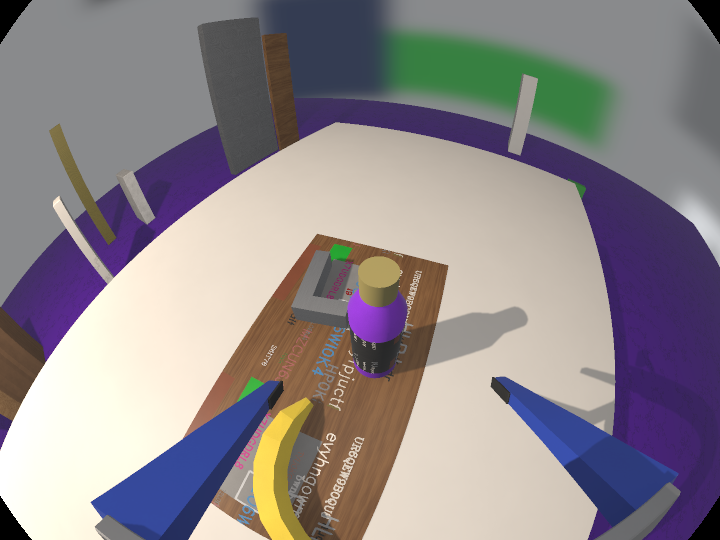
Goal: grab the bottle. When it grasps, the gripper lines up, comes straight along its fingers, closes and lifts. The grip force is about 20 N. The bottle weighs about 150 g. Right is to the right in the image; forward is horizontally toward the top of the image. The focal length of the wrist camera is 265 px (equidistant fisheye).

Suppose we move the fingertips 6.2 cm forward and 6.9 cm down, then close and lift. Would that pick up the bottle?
No.
